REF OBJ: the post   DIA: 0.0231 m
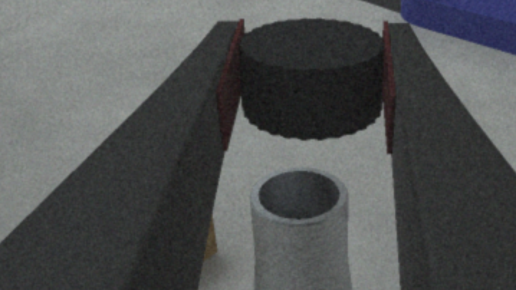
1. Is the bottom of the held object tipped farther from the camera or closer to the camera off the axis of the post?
closer
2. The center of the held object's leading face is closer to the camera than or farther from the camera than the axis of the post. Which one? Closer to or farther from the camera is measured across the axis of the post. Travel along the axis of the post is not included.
closer
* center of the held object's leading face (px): (312, 106)
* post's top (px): (298, 193)
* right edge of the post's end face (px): (346, 192)
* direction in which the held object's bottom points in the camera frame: [-0.03, 0.93, 0.38]
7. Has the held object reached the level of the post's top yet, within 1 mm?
no
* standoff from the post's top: 0.0262 m
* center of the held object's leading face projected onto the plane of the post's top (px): (313, 207)
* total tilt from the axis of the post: 2.3°
